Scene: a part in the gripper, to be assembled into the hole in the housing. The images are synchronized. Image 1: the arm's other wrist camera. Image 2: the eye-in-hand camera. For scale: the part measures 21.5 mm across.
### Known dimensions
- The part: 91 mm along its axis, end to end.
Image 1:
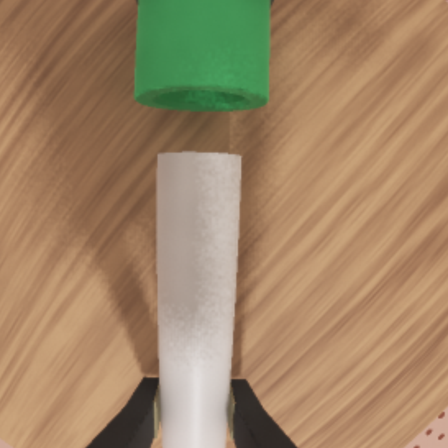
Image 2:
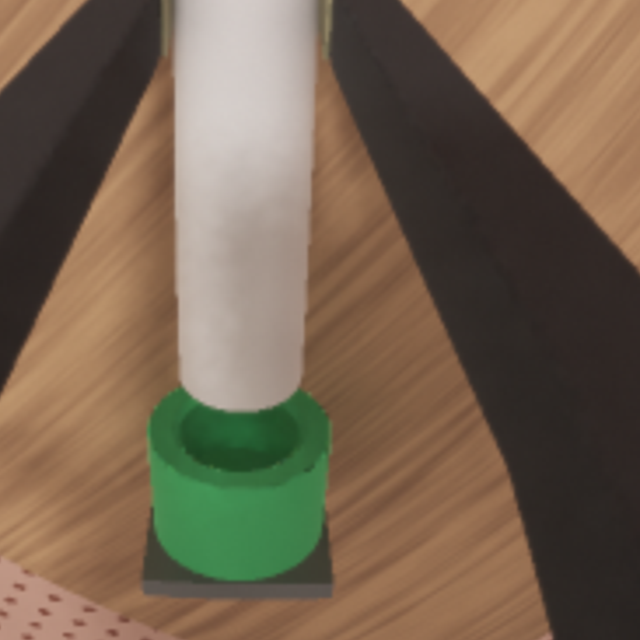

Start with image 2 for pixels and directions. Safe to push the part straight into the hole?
Yes. It's lined up and straight, so guide it straight in.
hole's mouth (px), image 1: (201, 100)
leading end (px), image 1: (199, 154)
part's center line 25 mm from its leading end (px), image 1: (197, 249)
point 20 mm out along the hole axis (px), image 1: (199, 176)
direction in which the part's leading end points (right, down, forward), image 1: [0.02, -0.93, -0.37]
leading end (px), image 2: (240, 372)
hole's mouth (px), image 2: (239, 427)
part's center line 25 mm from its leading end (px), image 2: (242, 263)
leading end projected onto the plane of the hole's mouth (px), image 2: (239, 426)
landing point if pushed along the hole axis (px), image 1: (200, 100)
